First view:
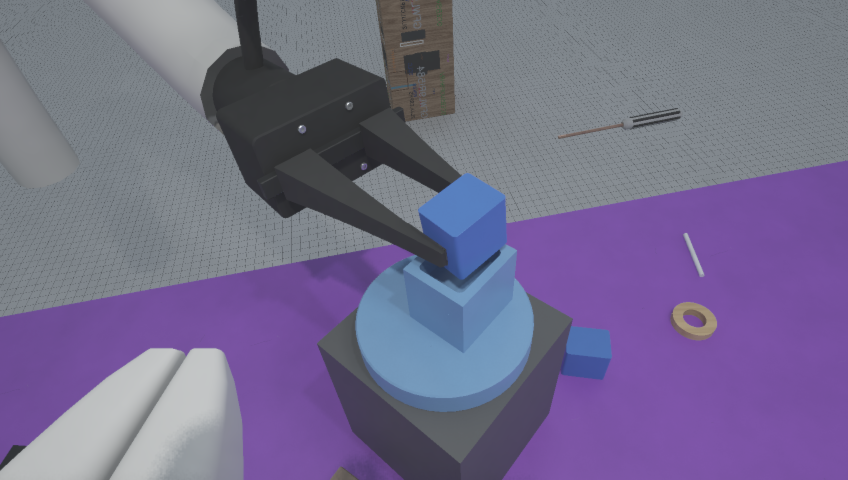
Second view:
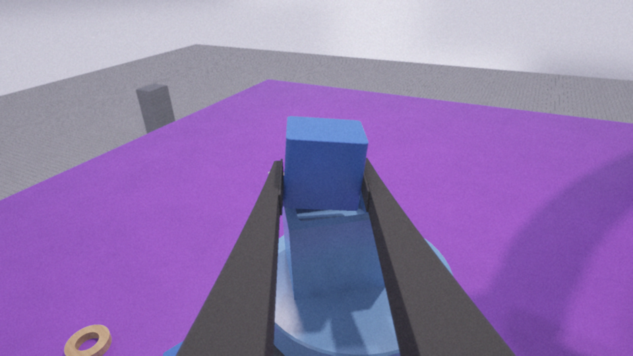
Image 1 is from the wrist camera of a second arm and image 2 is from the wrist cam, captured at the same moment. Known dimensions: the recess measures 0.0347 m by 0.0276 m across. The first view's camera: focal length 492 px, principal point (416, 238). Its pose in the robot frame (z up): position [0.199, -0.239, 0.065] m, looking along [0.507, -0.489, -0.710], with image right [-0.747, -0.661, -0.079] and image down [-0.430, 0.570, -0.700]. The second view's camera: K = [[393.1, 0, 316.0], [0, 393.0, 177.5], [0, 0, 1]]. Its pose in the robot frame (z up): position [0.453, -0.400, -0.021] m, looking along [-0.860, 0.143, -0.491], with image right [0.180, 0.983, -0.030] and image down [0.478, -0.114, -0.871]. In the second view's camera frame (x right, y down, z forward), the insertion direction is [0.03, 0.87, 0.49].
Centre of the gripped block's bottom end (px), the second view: (319, 194)
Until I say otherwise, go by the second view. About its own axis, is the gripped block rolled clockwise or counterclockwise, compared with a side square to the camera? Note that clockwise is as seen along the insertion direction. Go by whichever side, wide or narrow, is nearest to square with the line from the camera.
Counterclockwise
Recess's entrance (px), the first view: (460, 259)
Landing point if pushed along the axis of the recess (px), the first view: (467, 252)
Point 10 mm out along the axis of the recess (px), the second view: (331, 181)
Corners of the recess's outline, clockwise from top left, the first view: (416, 267), (459, 228), (503, 251), (460, 294)
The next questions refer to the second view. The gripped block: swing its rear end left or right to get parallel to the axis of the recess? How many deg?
6 degrees left
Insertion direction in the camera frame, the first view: [0.08, 0.70, 0.71]
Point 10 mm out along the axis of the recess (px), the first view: (460, 245)
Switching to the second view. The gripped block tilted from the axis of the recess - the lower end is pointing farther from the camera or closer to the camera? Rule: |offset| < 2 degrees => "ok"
ok
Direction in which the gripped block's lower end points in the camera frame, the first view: [0.16, 0.64, 0.75]
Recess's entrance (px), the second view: (331, 200)
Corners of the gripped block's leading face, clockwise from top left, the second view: (284, 178), (351, 182), (358, 211), (282, 208)
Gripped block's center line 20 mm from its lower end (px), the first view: (463, 220)
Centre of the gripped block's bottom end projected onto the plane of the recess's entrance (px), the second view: (319, 201)
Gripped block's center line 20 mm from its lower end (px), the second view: (323, 154)
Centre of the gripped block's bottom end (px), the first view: (467, 247)
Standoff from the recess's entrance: 4 mm
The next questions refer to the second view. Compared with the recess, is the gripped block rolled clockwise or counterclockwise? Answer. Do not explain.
Clockwise
